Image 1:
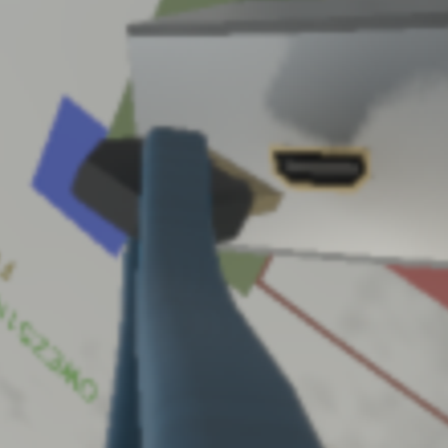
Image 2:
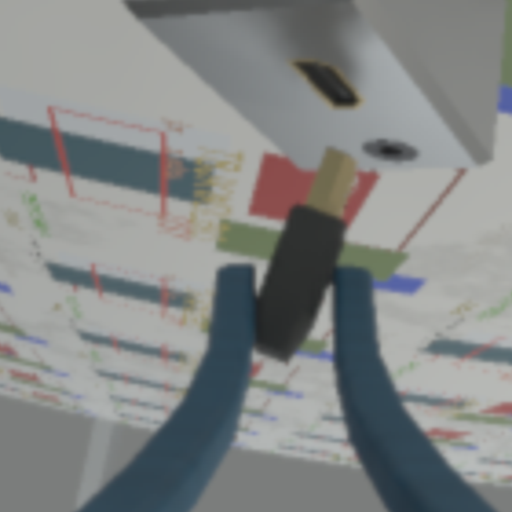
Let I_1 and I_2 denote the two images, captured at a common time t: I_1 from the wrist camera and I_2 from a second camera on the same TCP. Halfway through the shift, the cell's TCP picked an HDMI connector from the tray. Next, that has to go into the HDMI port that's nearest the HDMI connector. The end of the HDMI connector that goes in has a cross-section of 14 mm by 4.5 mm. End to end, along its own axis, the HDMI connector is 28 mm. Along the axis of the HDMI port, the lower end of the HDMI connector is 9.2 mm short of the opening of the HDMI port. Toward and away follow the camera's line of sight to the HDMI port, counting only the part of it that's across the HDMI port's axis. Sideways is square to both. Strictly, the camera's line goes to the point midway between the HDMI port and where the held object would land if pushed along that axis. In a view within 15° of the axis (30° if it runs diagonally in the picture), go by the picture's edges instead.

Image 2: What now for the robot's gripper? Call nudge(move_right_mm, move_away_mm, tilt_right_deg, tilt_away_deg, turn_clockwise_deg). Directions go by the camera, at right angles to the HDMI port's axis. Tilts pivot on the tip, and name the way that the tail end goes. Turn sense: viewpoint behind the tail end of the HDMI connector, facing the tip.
nudge(-3.2, -6.4, 11, -2, -26)
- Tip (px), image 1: [237, 183]
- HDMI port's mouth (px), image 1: [319, 169]
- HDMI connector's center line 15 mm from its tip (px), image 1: [172, 190]
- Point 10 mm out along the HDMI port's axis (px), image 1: [280, 187]
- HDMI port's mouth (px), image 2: [330, 85]
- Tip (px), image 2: [340, 166]
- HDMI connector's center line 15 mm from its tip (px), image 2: [304, 265]
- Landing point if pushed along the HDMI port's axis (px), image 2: [350, 107]
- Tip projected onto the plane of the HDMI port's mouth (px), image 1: [275, 167]

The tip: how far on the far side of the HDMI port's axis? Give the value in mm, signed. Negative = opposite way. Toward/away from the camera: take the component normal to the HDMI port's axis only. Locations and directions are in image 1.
6.6

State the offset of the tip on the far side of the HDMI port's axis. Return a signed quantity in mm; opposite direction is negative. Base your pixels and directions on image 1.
6.6

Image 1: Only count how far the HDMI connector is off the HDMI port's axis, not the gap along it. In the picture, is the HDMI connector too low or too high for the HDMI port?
It's too high in the picture.

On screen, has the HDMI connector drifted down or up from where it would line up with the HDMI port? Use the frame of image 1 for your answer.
Up
